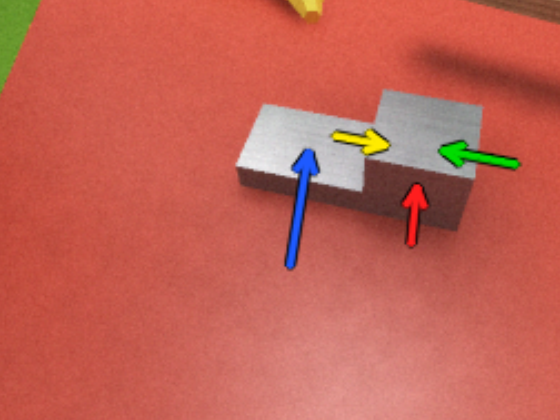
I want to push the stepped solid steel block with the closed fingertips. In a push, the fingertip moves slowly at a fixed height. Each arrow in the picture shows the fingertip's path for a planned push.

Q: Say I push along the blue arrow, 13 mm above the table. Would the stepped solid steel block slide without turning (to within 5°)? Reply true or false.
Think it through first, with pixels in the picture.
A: The push goes from (290, 265) to (308, 153).
In the picture, it goes mostly up.
The center of mass is at (380, 158).
The push's line passes left of the center of mass.
Pushing up, left of the center of mass, turns it clockwise.
Answer: false
